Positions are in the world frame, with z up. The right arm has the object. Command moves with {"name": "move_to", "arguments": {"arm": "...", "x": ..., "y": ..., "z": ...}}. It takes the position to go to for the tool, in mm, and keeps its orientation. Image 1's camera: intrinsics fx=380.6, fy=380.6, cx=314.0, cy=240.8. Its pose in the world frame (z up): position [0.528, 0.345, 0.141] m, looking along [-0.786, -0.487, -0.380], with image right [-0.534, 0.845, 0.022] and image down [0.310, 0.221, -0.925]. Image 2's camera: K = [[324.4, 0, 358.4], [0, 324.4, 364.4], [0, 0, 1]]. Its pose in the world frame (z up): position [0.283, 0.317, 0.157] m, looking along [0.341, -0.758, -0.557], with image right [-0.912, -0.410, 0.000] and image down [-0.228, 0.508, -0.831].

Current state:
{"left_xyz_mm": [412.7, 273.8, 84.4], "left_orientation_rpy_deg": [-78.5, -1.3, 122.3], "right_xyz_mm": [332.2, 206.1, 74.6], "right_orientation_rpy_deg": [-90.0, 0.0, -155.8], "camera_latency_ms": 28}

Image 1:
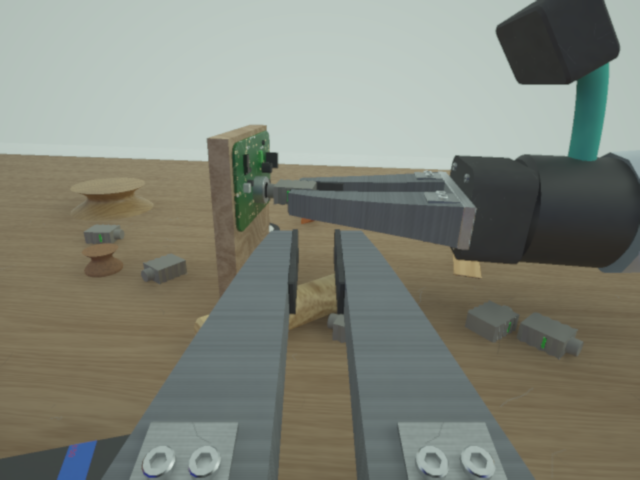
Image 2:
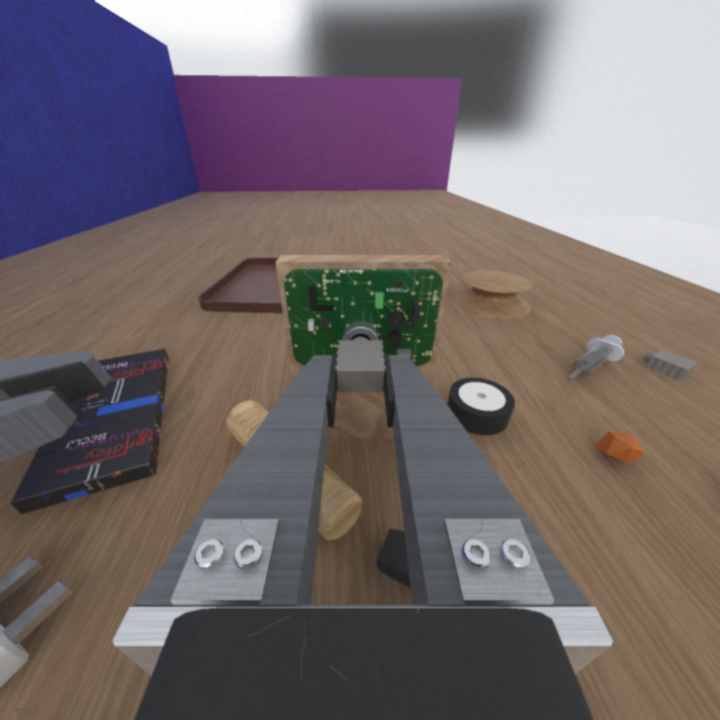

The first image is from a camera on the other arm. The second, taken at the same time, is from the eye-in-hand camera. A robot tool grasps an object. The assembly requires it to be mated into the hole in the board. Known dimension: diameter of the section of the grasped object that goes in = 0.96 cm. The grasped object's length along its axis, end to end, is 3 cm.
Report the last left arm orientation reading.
[-78.5, -1.3, 122.3]
